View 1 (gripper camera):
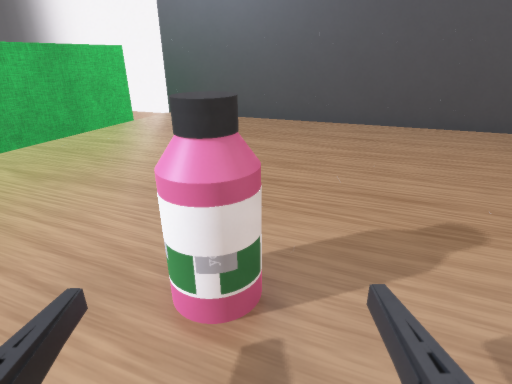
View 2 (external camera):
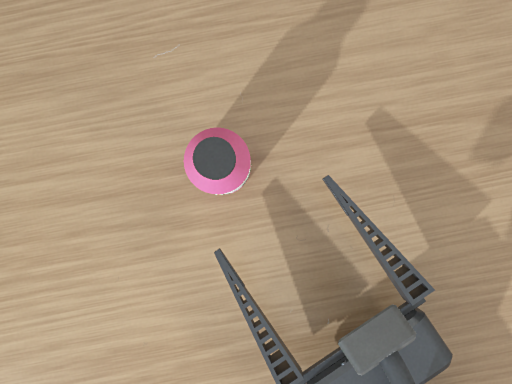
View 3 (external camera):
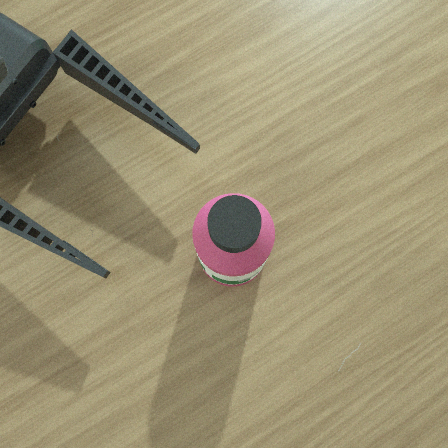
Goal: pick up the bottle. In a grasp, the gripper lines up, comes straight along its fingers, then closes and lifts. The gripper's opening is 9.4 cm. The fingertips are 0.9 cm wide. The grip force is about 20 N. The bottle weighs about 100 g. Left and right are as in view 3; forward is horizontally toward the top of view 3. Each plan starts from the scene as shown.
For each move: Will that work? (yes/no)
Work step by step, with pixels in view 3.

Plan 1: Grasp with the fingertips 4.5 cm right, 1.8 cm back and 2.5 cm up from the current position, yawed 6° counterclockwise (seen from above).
Open fingertips: (184, 303) and (260, 162)
Their height above the table: 6.7 cm
Way in: clear.
The fingers overlap it by 1.7 cm from their tips.
Width at the pads: 4.4 cm
Once gripped, the pads press on it about 15° from head-on.
Weight: about 100 g
Center of mass: (233, 241)
The pads can hold that.
Answer: yes

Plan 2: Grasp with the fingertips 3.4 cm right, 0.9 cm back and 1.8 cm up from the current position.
Open fingertips: (160, 283) and (249, 155)
Their height above the table: 6.0 cm
Way in: clear.
The fingers overlap it by 0.4 cm from their tips.
They meet a corner or a slope.
That's too steep for friction to hold.
Answer: no

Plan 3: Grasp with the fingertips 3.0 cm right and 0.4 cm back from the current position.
Open fingertips: (157, 277) and (241, 157)
Their height above the table: 4.2 cm
Way in: clear.
Between the pads: nothing. They close 0.3 cm short of it.
Answer: no

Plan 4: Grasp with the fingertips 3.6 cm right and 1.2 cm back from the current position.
Open fingertips: (166, 290) and (250, 169)
Their height above the table: 4.2 cm
Way in: clear.
The fingers overlap it by 0.7 cm from their tips.
They meet a corner or a slope.
That's too steep for friction to hold.
Answer: no

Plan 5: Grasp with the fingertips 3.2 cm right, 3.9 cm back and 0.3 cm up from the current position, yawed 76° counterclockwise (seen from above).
Open fingertips: (153, 215) and (255, 328)
Their height above the table: 4.5 cm
Way in: clear.
Between the pads: nothing. They close 0.2 cm short of it.
Answer: no
